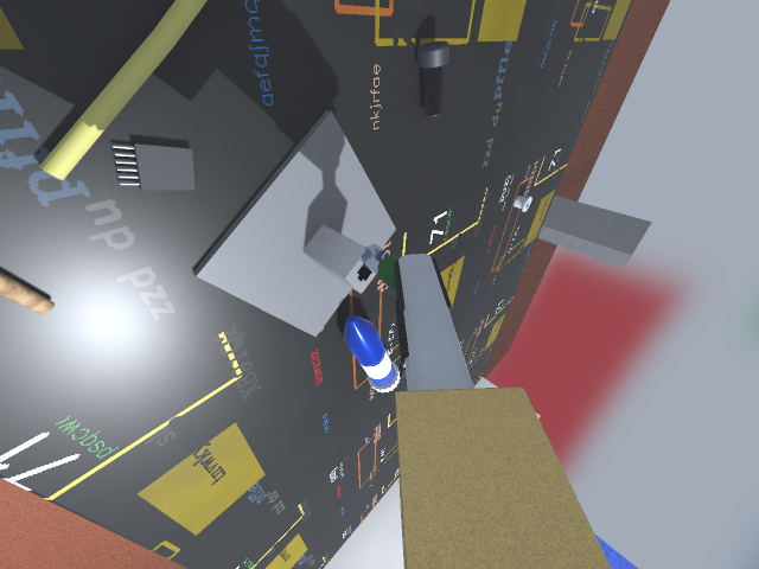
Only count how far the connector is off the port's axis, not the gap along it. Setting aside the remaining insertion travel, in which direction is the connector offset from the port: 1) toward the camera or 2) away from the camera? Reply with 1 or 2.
1

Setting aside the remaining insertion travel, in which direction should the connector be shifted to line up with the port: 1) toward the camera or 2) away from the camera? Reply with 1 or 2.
2

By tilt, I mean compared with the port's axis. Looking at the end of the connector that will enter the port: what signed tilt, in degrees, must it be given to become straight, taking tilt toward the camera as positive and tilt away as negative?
7.1°

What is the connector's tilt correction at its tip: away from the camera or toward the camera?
The tip needs 7.1° toward the camera.

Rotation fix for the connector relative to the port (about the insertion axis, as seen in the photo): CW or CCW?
CCW

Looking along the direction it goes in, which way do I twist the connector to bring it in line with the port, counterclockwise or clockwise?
Twist it 32.9° counterclockwise.

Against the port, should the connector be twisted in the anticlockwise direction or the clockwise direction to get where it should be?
anticlockwise

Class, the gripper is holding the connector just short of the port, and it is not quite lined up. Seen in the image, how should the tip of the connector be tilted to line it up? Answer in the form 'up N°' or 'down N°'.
down 6.7°

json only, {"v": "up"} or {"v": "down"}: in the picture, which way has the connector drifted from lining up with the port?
{"v": "up"}
